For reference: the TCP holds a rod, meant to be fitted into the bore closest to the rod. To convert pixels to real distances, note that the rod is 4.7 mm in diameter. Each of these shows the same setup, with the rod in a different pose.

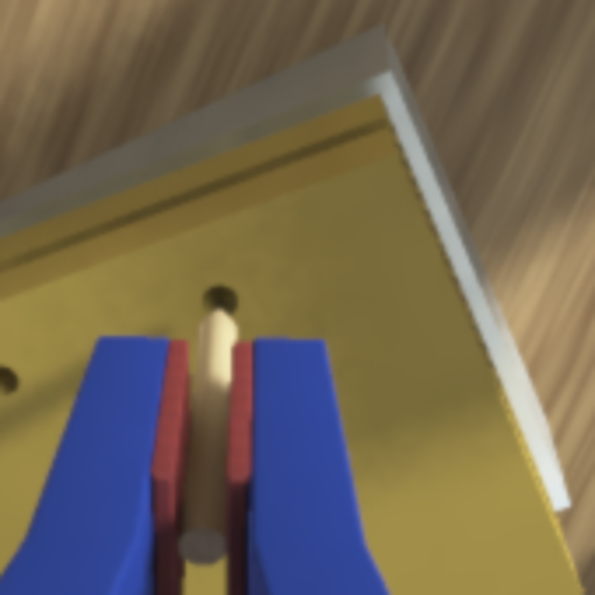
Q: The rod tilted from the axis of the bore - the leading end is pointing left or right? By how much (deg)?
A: 0°
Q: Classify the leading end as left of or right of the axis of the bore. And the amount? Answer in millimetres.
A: 0.0 mm
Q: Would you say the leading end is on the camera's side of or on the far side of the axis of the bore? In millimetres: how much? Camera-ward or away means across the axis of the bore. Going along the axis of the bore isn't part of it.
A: 0.0 mm
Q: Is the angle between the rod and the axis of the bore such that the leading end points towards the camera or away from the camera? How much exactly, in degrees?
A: 0°
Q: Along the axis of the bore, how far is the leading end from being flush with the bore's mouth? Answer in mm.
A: 3.1 mm

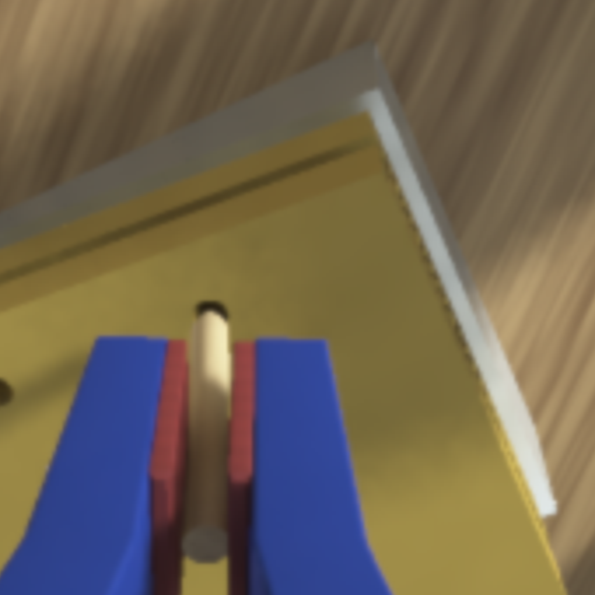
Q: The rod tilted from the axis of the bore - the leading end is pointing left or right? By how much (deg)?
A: 2° left
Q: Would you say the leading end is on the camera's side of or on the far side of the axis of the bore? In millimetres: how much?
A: 3.3 mm to the camera's side
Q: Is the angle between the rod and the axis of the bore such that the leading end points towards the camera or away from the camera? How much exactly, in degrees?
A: 1° away
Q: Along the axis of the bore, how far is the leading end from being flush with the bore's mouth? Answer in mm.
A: 4.9 mm

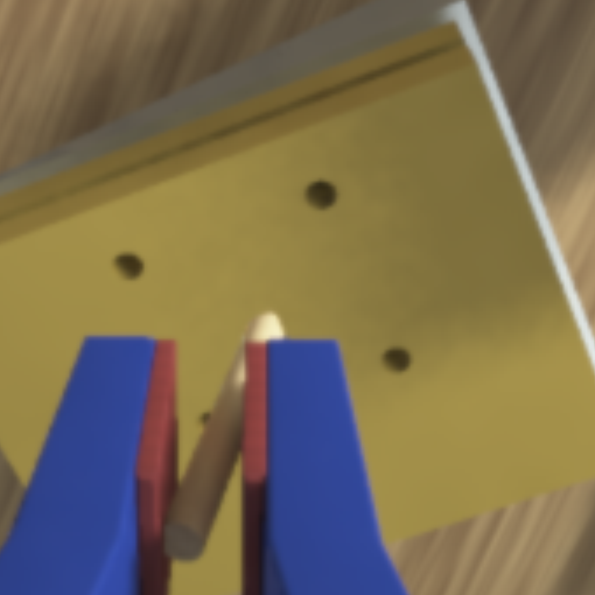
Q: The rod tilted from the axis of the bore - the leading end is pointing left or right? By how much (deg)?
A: 14° right
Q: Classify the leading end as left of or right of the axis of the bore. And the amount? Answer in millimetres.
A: 8.1 mm left
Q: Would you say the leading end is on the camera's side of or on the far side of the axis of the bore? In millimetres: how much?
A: 2.6 mm to the far side
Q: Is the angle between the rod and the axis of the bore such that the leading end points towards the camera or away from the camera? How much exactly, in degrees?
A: 1° away
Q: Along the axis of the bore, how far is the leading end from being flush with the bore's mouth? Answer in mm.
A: 26.9 mm

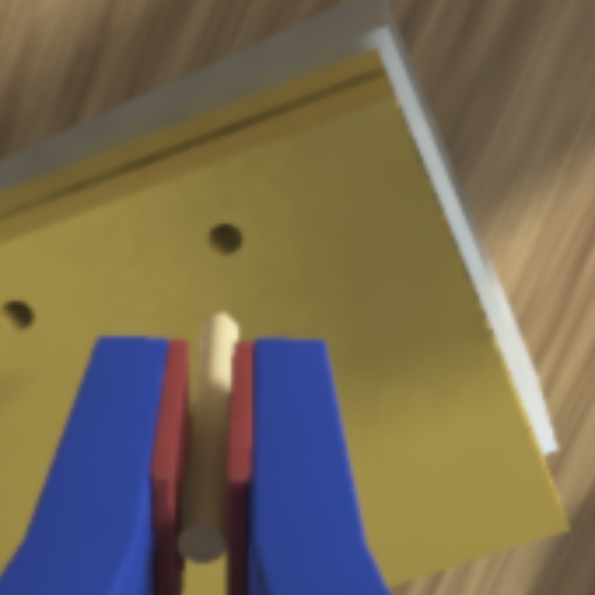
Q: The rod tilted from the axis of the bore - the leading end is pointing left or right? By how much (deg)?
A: 1° right
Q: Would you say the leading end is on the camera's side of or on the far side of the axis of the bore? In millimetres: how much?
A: 4.0 mm to the far side
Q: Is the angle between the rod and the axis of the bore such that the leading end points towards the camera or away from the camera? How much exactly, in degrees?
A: 1° away
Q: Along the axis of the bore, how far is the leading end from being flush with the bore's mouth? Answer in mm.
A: 12.8 mm

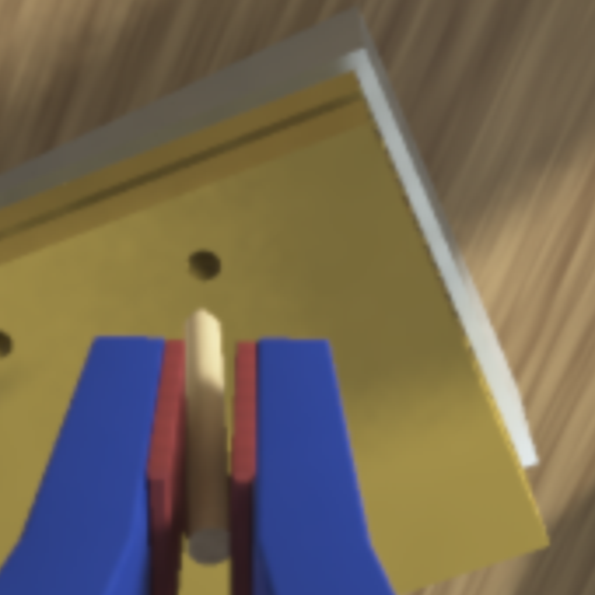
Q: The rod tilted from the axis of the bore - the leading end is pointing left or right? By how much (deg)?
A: 4° left
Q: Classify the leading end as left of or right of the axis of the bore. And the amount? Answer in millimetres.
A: 0.0 mm
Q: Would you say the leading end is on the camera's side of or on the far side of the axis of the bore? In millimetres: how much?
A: 0.1 mm to the far side
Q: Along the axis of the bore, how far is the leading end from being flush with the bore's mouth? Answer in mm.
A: 11.5 mm

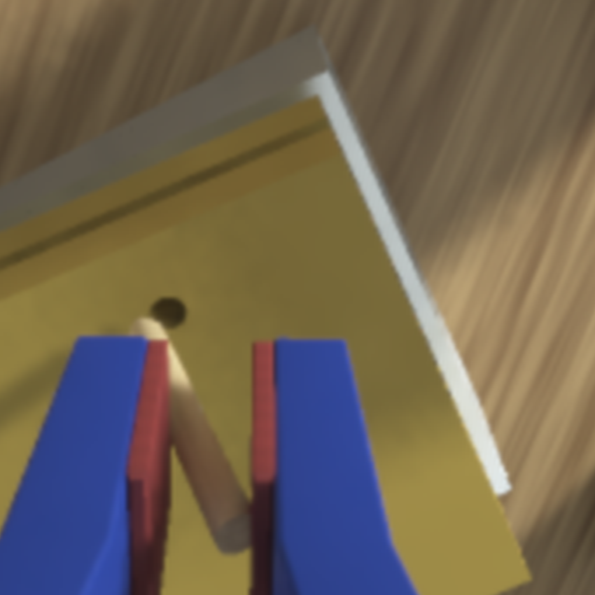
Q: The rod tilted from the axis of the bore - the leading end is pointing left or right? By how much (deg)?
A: 15° left
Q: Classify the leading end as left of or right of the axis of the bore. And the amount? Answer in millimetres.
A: 3.7 mm left
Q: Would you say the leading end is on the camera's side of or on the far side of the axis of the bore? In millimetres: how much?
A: 0.3 mm to the far side
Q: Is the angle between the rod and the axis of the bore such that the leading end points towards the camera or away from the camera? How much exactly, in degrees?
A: 1° away
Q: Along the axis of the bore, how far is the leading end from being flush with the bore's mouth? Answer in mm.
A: 1.7 mm

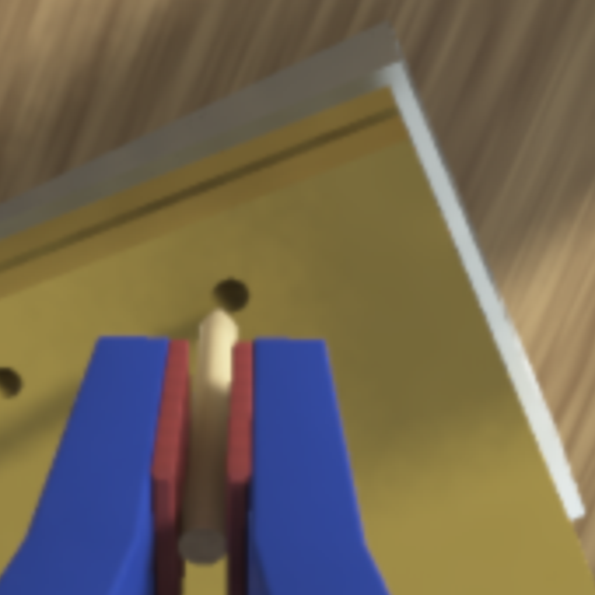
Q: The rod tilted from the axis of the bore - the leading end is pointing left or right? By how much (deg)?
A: 1° right
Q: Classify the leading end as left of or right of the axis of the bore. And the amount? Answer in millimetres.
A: 1.4 mm left
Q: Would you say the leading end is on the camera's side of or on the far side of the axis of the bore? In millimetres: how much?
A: 2.8 mm to the far side
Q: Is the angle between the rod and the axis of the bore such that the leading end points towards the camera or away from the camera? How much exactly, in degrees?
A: 3° towards
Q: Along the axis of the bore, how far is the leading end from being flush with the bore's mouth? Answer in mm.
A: 0.3 mm

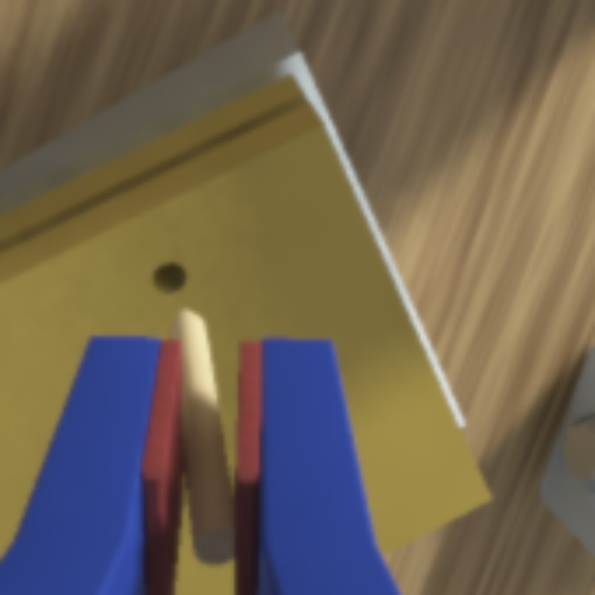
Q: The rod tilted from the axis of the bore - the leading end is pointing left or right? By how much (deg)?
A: 4° right
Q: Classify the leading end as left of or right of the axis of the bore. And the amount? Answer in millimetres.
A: 0.8 mm right
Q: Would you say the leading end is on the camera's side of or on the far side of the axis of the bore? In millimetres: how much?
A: 3.0 mm to the camera's side
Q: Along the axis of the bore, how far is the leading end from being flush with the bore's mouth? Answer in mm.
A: 13.3 mm
